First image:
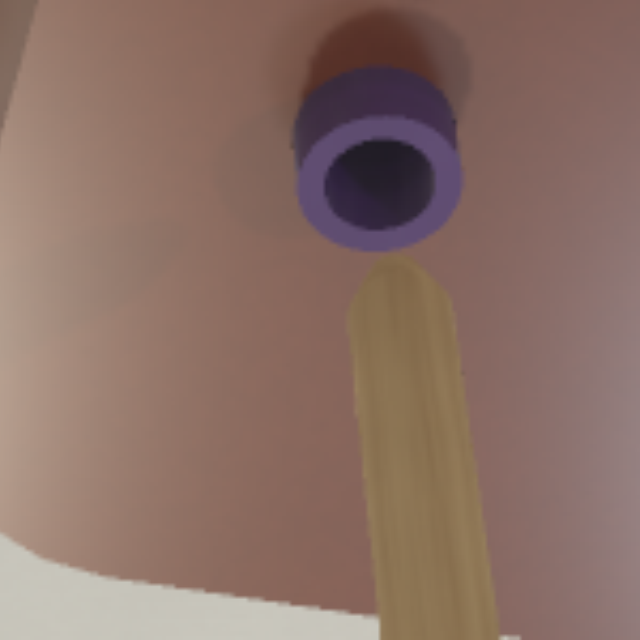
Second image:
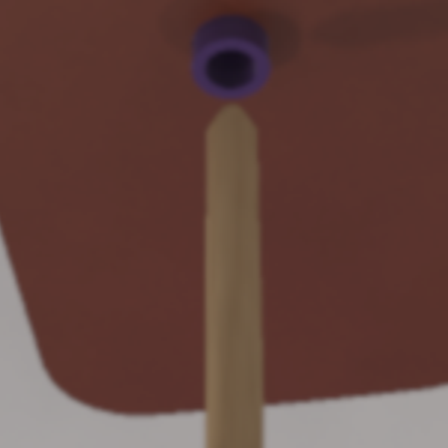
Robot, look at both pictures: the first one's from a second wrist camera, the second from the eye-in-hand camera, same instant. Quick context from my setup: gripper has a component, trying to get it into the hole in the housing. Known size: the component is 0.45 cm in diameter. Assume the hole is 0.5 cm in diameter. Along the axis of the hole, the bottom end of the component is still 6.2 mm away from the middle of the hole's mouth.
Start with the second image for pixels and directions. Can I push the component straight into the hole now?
Yes. It's lined up and straight, so push it straight in.
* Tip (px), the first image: (395, 274)
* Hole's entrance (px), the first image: (380, 184)
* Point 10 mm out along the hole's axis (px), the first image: (396, 330)
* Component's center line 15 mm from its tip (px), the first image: (425, 519)
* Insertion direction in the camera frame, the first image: [-0.09, -0.42, 0.90]
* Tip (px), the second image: (232, 114)
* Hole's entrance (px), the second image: (230, 69)
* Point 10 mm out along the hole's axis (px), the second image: (231, 139)
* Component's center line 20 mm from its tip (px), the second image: (233, 272)
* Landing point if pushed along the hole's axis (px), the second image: (231, 71)
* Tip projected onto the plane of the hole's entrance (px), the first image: (384, 185)
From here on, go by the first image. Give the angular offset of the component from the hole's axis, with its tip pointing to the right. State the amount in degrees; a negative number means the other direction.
0
